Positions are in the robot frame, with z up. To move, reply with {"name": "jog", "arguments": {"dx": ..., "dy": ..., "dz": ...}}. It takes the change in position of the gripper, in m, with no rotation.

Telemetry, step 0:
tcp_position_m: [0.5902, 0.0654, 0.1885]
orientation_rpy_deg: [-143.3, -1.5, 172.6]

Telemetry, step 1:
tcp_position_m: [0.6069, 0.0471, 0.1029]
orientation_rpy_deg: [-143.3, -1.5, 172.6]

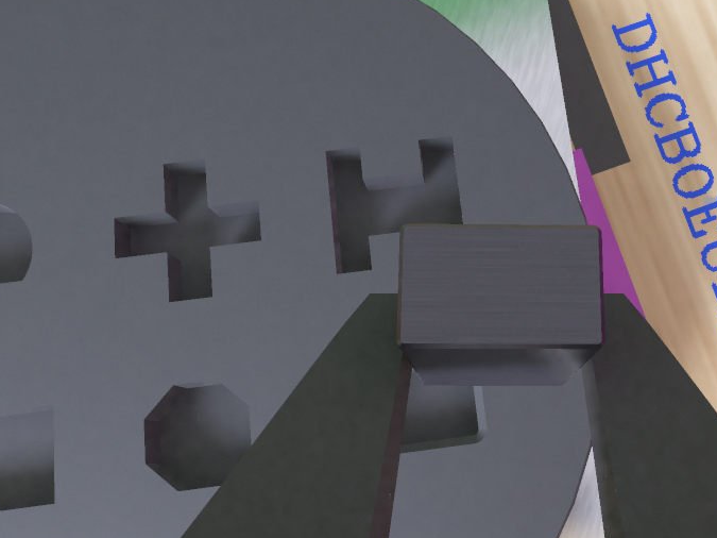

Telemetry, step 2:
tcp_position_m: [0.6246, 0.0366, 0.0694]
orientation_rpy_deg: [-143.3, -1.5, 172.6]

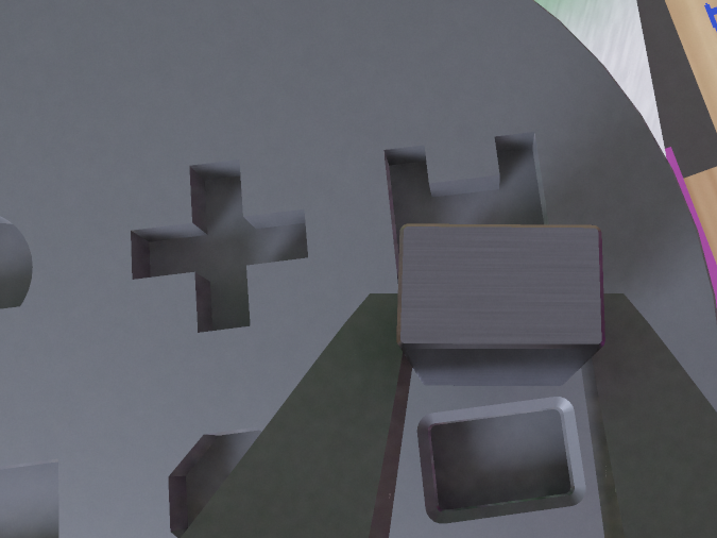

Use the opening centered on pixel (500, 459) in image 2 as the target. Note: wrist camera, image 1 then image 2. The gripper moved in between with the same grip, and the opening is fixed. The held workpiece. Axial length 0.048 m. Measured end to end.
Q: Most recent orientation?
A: [-143.3, -1.5, 172.6]
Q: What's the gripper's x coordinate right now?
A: 0.6246
